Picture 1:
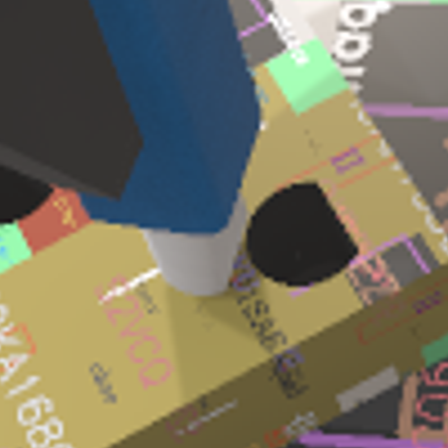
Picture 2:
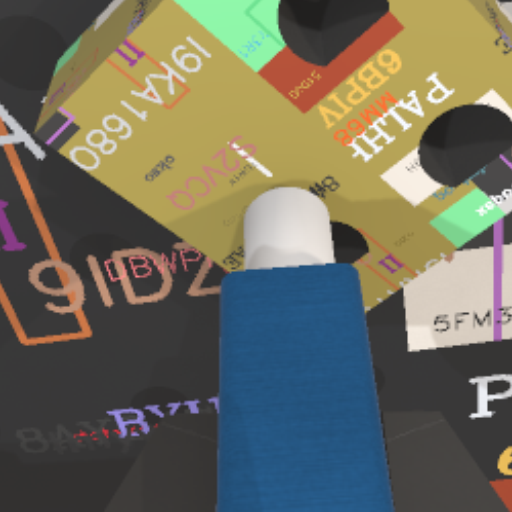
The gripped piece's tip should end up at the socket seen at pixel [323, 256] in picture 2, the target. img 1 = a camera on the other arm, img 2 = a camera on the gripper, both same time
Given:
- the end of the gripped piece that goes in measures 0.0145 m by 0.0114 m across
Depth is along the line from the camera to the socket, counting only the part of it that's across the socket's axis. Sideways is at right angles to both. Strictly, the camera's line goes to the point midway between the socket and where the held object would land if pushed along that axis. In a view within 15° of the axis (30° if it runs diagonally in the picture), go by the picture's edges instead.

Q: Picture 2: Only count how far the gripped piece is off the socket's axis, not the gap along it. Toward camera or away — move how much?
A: 11 mm away from the camera.
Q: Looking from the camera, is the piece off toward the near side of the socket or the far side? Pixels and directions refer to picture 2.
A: Near side
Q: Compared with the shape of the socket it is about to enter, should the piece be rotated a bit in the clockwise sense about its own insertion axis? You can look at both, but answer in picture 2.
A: No
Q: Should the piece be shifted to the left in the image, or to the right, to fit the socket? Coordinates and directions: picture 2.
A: It should be shifted to the right.
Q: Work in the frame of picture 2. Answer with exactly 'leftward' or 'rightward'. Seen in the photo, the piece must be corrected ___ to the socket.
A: rightward
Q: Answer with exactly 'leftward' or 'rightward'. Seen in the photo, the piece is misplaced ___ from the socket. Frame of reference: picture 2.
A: leftward
